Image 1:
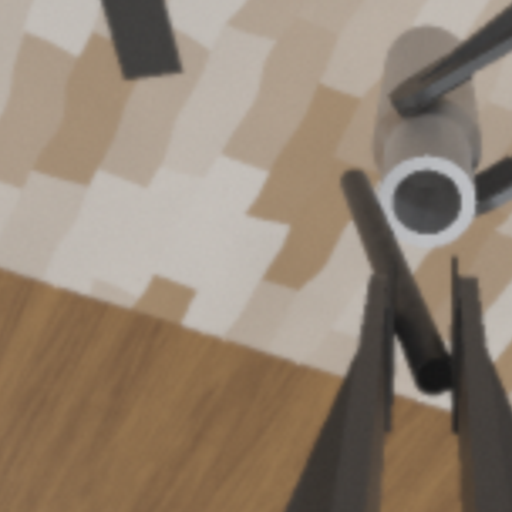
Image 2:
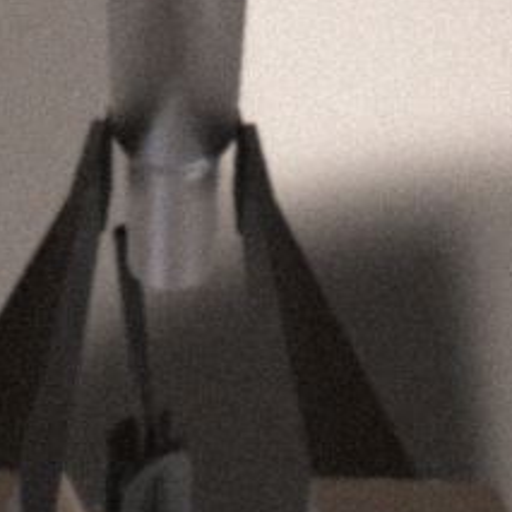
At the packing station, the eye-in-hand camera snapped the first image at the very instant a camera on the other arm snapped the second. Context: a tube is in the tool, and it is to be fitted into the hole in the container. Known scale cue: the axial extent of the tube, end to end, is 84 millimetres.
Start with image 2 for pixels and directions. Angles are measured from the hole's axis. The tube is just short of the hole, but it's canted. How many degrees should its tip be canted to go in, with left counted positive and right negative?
-5°

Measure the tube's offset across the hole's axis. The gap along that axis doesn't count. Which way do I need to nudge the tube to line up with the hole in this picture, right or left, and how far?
Right, 11.1 mm

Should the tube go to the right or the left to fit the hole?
It should go to the right.

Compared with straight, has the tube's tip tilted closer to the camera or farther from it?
Farther from the camera.

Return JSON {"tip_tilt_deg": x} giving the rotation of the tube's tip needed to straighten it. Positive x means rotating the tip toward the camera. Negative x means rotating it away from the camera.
{"tip_tilt_deg": 10}

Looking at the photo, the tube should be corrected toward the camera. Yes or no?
Yes

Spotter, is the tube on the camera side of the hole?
No

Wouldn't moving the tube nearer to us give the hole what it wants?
Yes
